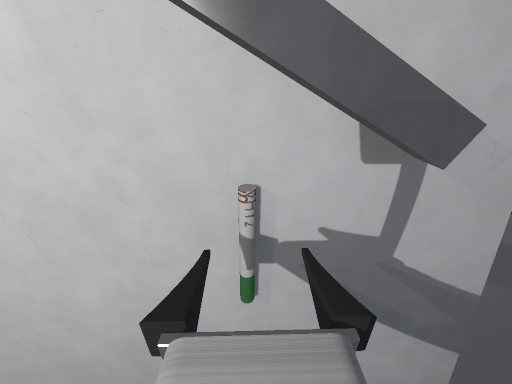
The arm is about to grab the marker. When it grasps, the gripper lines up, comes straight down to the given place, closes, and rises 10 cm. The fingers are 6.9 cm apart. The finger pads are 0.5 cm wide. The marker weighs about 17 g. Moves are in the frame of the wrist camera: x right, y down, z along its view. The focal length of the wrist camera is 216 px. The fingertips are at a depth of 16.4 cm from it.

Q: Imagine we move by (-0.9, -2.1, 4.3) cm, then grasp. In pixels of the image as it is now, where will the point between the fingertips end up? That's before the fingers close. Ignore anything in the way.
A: (246, 216)

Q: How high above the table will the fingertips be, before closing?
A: 0.4 cm

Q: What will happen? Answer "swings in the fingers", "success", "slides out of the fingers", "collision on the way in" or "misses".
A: success

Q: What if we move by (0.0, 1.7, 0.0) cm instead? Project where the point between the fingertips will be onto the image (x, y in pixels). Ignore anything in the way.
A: (256, 273)

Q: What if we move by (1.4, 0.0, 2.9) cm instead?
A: (271, 241)
